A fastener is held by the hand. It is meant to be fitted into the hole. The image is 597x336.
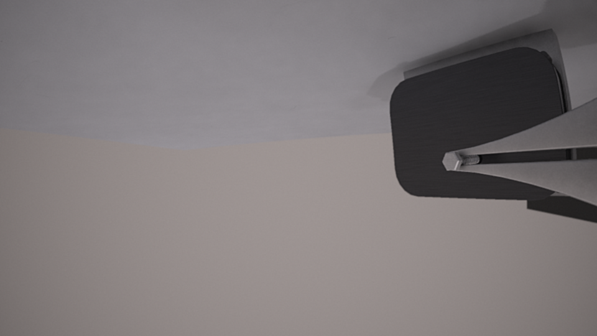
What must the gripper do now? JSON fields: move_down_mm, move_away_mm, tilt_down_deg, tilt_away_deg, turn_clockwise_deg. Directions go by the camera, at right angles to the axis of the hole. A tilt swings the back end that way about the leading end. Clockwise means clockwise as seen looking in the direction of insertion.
{"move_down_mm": 0.0, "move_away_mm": 0.2, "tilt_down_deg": 0, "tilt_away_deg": 0, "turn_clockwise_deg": 0}
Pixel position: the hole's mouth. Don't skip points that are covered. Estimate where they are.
(477, 158)
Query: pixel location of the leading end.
(475, 158)
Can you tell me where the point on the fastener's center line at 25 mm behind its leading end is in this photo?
(450, 161)
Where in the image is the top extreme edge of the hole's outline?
(476, 152)
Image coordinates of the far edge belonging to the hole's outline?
(472, 159)
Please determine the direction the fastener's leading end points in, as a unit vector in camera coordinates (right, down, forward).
[0.86, -0.08, 0.50]
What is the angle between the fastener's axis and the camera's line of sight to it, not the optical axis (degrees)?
26°
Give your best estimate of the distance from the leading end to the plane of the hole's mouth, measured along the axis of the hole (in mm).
3.2 mm
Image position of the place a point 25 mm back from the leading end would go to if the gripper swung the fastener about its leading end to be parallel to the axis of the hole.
(451, 161)
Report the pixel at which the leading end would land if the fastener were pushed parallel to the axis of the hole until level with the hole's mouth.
(477, 158)
